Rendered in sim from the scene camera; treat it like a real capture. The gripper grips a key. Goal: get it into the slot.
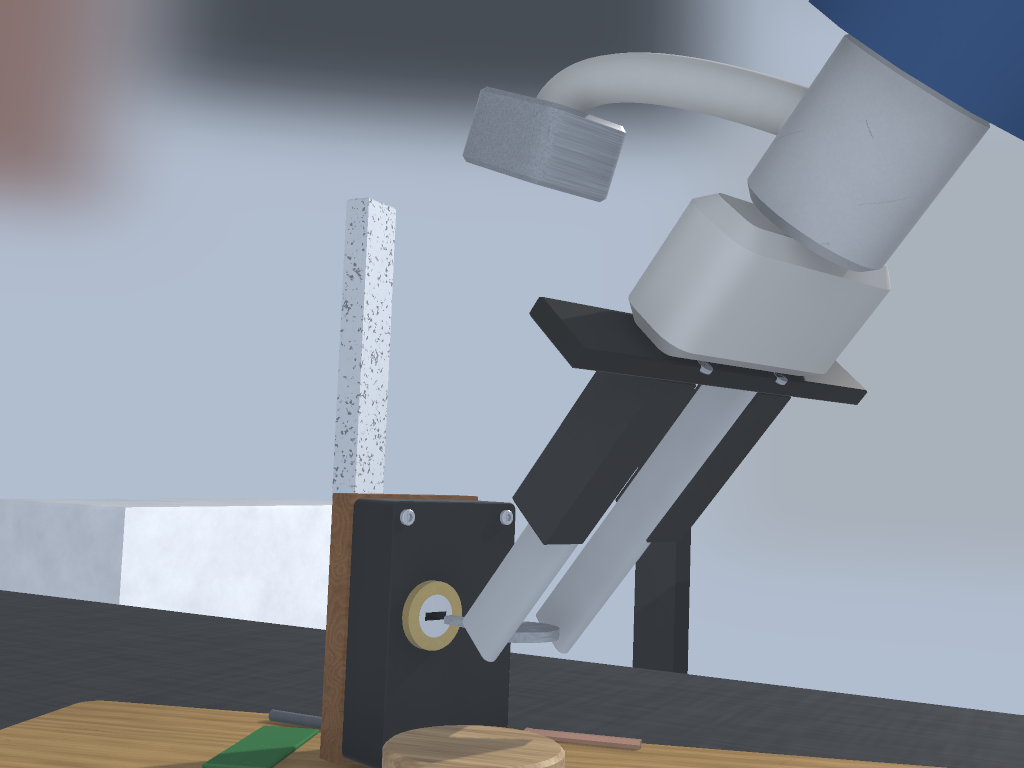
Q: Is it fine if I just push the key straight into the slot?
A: Yes. It's lined up and straight, so push it straight in.
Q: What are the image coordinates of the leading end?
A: [448, 618]
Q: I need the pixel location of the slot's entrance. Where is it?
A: [435, 616]
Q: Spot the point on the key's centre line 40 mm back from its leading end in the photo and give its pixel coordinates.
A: [528, 633]
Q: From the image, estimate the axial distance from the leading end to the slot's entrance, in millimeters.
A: 6.9 mm
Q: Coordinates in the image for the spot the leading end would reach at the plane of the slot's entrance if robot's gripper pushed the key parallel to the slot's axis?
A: [435, 616]
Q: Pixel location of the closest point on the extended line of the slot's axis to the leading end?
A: [448, 618]
